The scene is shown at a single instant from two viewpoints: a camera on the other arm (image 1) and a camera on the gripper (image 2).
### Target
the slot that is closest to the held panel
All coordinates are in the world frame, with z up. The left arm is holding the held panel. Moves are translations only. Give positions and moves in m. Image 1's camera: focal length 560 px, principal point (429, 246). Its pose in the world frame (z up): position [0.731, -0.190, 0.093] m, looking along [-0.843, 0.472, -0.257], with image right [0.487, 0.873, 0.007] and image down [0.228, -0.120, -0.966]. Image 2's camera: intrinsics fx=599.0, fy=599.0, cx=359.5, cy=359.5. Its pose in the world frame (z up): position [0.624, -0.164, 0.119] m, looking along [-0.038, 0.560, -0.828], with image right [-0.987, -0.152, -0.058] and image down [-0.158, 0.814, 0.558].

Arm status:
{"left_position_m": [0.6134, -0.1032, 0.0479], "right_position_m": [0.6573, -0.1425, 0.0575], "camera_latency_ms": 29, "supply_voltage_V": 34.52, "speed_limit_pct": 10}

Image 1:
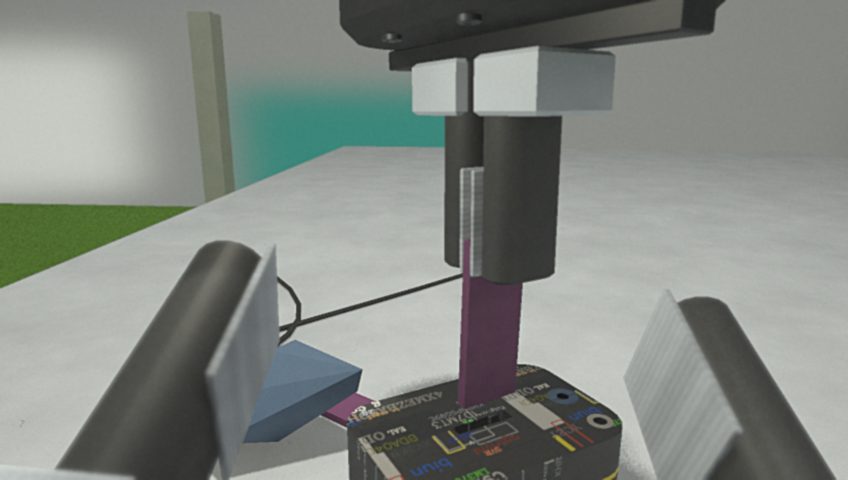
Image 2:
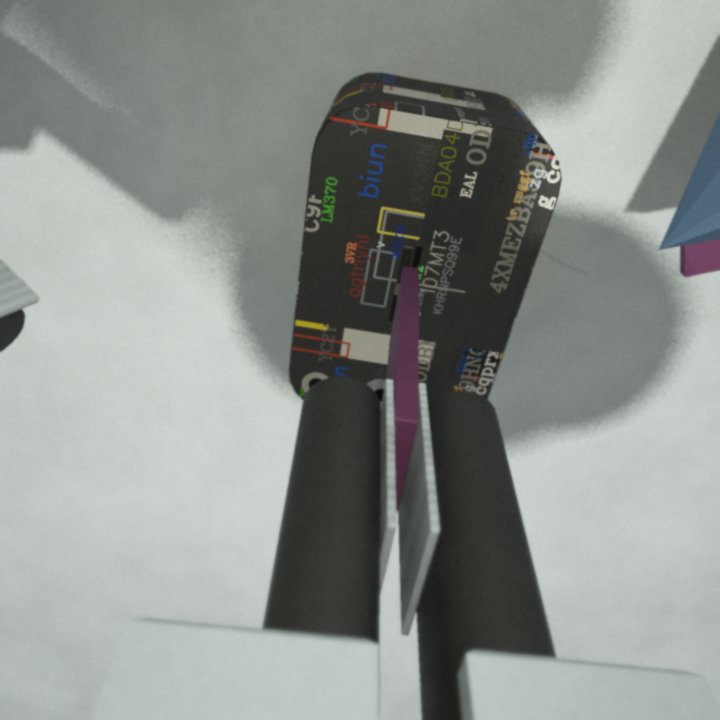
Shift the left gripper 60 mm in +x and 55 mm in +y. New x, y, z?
[0.6734, -0.0482, 0.0479]
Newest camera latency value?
29 ms
